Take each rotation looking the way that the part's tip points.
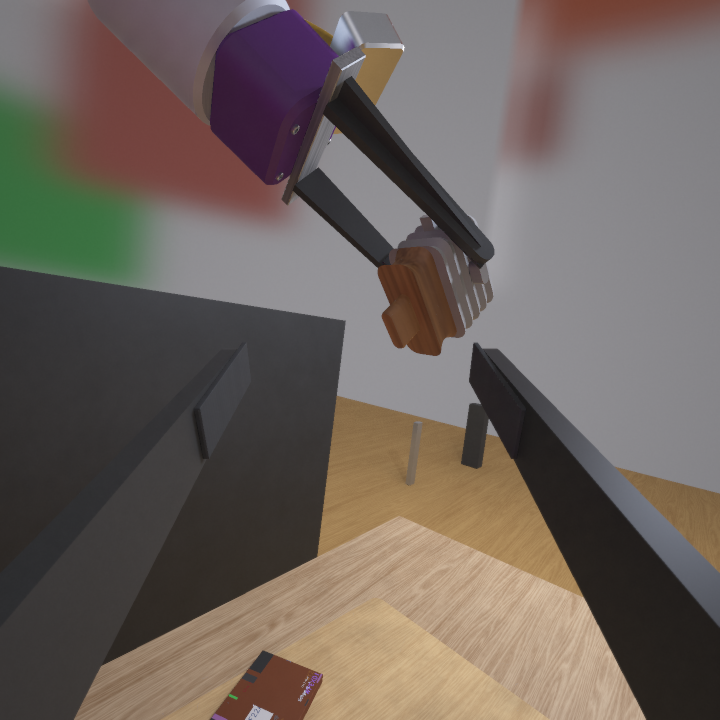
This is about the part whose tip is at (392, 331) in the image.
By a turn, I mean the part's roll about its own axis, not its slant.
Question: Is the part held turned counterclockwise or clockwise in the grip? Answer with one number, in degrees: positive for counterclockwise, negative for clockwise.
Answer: 31

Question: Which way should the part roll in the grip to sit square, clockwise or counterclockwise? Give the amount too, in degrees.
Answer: Clockwise, 31 deg
